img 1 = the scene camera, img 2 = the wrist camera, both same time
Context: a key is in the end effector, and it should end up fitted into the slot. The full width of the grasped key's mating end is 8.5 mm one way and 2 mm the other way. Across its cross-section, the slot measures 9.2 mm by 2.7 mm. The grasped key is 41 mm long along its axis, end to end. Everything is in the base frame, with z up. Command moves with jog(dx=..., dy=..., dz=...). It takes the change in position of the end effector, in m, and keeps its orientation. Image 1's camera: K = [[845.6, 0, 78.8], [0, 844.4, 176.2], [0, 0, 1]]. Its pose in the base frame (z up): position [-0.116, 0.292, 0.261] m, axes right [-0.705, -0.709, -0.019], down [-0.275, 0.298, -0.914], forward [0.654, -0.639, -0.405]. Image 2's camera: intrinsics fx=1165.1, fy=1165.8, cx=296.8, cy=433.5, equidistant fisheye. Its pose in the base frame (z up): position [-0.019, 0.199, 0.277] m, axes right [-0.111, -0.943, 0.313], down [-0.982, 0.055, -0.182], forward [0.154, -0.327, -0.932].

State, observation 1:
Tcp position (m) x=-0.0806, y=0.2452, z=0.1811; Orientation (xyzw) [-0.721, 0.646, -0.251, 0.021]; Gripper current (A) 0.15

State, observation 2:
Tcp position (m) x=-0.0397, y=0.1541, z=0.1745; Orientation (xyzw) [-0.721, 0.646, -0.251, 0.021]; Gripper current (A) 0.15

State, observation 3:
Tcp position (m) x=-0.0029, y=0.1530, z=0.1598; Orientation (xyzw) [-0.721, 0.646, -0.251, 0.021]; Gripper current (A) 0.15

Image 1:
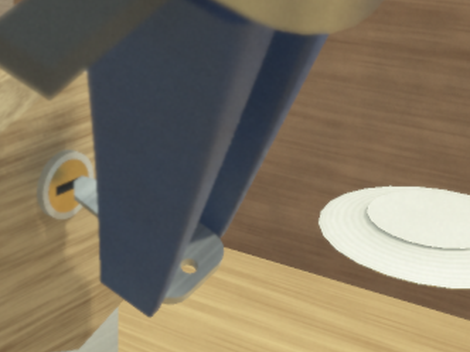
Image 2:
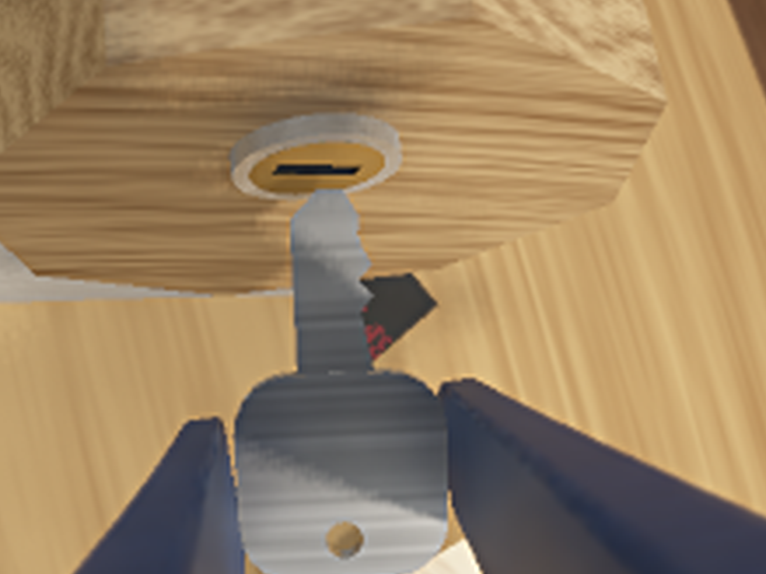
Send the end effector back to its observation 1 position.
jog(dx=-0.0777, dy=0.0922, dz=0.0213)
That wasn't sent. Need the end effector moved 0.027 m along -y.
jog(dx=0.0000, dy=-0.0270, dz=0.0000)
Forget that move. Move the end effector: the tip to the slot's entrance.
jog(dx=0.0032, dy=0.0001, dz=-0.0023)
